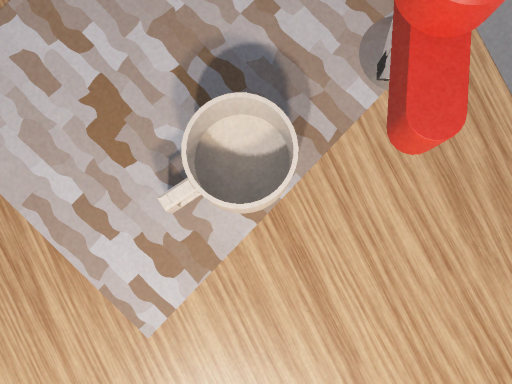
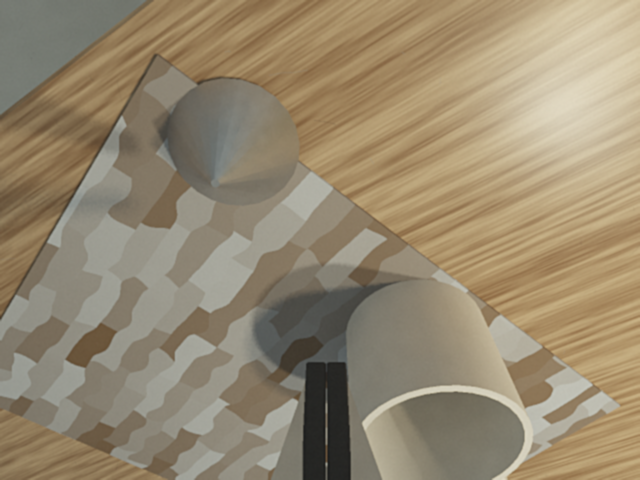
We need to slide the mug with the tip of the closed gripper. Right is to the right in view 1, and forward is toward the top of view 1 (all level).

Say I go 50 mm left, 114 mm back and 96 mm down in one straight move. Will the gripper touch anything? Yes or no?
No
